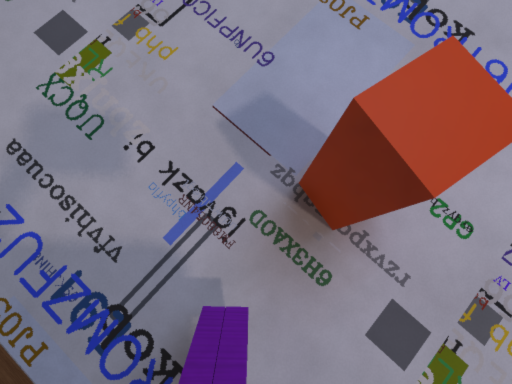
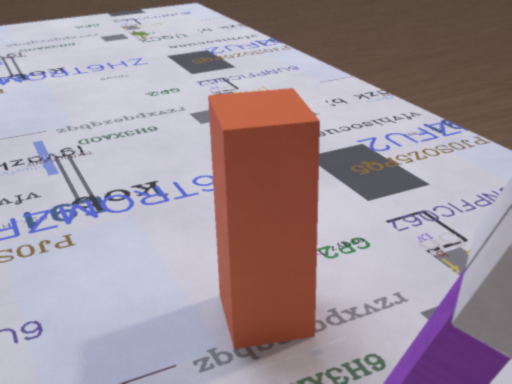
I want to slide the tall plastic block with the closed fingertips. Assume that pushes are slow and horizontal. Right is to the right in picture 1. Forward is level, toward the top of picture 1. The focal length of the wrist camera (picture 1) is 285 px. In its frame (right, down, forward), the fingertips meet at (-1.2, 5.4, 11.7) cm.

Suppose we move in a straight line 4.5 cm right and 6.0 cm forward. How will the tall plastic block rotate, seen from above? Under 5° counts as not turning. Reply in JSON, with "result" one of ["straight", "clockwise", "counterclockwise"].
{"result": "clockwise"}
